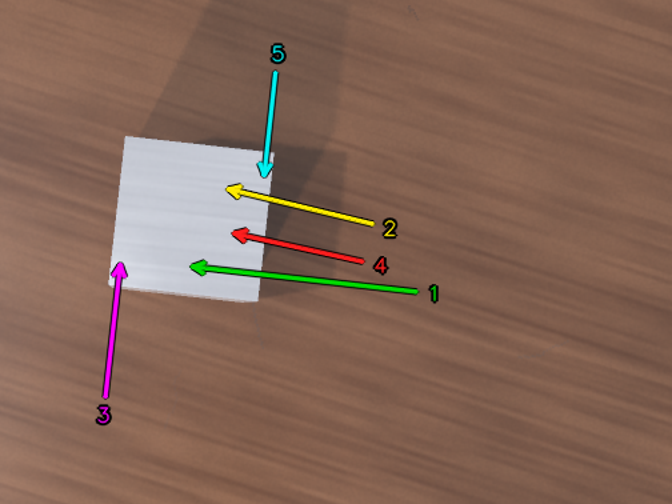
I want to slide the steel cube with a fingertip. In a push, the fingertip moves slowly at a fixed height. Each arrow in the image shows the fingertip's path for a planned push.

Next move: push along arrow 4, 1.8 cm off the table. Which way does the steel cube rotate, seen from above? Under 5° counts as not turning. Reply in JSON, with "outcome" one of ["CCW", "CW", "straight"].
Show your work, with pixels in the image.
The push goes from (362, 261) to (234, 233).
In the image, it goes mostly left.
The center of mass is at (187, 225).
The push's line passes through the center of mass.
Pushing left, through the center of mass, slides it with almost no turn.
Answer: {"outcome": "straight"}
